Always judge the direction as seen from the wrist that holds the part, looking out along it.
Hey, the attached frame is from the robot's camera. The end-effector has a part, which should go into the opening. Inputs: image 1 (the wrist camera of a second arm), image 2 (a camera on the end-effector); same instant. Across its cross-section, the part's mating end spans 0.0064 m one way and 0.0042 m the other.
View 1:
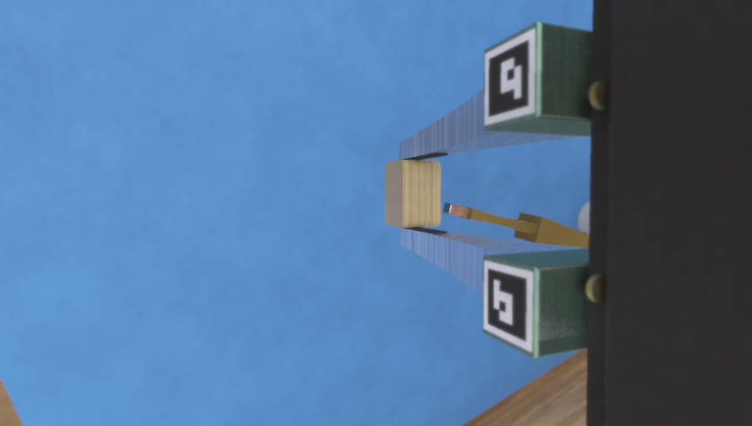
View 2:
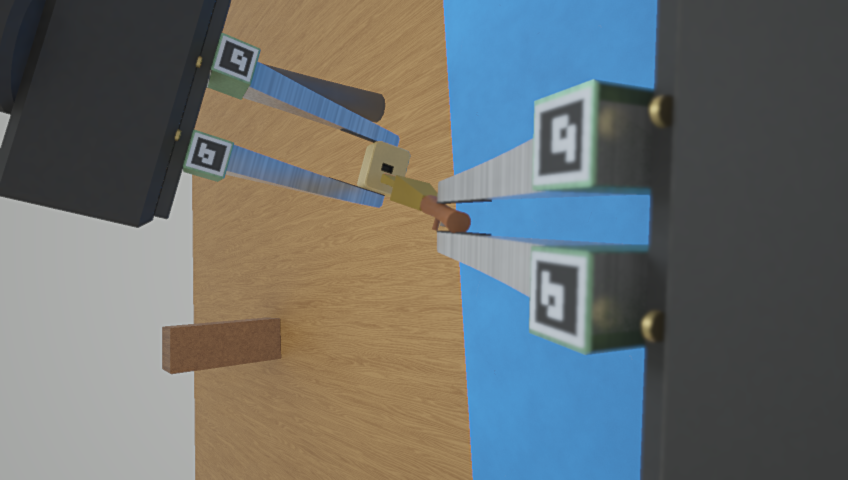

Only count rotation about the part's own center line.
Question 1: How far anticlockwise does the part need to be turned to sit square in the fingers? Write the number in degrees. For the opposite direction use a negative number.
+11
